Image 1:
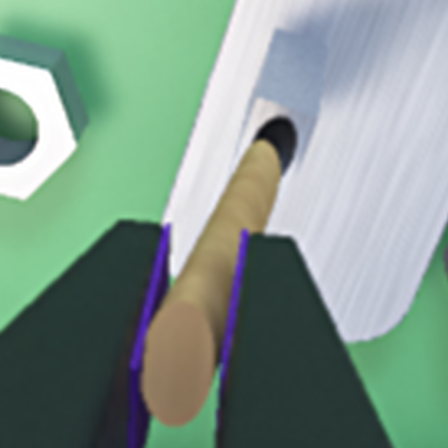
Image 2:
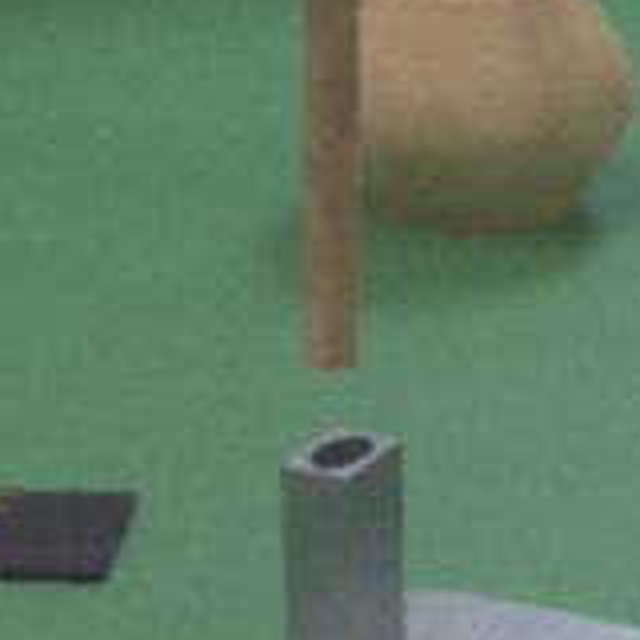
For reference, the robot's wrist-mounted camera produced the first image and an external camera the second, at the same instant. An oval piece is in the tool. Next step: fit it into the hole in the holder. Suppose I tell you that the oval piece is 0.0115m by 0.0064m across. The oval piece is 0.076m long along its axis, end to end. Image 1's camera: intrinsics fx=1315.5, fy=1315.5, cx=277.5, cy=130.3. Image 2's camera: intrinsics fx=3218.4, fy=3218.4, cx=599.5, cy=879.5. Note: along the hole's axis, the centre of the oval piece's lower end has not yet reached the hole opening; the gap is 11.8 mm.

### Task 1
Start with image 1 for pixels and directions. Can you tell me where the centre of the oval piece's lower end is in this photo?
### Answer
x=258, y=180

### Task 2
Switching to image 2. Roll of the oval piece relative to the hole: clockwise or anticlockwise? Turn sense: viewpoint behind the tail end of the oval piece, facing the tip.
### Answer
Anticlockwise

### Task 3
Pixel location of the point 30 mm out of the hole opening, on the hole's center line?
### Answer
x=336, y=227

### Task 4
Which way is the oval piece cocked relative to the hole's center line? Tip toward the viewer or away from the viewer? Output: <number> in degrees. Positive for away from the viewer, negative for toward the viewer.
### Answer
-11.4

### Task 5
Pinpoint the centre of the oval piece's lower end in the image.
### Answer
x=331, y=364

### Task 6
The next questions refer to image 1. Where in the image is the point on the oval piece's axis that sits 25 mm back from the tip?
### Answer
x=239, y=222

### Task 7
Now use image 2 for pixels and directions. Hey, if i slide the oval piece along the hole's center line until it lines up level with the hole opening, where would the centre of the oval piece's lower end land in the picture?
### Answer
x=333, y=451

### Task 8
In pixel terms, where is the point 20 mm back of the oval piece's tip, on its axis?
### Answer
x=331, y=205

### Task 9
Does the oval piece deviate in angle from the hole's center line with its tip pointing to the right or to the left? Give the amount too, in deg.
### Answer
1.7° left

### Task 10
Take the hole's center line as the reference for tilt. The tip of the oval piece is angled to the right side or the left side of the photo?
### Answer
It is angled to the left side.

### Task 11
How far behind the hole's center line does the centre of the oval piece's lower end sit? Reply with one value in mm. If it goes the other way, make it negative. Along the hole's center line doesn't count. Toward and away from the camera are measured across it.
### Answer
+0.5

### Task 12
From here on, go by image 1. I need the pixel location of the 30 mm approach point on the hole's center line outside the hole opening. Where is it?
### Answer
x=255, y=238

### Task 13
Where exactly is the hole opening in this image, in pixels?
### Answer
x=272, y=151

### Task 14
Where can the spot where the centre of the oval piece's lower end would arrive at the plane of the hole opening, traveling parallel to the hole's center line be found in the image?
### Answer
x=264, y=148

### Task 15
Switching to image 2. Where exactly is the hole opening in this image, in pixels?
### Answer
x=341, y=452

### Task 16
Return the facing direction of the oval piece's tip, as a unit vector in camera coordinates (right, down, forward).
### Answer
[-0.03, 0.95, 0.31]

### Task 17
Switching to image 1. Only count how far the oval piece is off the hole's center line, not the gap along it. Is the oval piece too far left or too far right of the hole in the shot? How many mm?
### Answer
Left, 1.2 mm

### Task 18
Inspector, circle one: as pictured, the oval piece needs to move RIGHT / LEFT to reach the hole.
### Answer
Right
